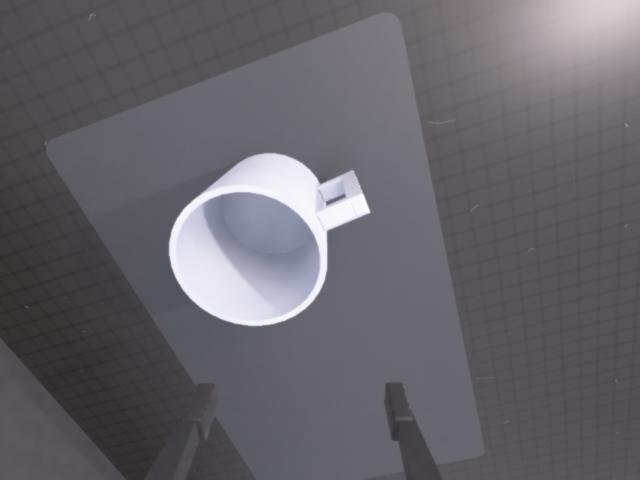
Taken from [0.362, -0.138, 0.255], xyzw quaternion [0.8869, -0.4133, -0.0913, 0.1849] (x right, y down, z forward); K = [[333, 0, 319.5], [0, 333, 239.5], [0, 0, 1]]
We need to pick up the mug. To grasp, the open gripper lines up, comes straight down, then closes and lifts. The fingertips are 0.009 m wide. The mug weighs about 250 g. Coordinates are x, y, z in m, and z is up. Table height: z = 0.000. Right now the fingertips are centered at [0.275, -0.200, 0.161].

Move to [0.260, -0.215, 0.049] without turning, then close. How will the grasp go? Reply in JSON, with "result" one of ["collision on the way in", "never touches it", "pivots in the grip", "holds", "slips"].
{"result": "collision on the way in"}

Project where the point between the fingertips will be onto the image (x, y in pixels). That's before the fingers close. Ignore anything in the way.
[313, 286]

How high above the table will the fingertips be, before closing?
0.049 m
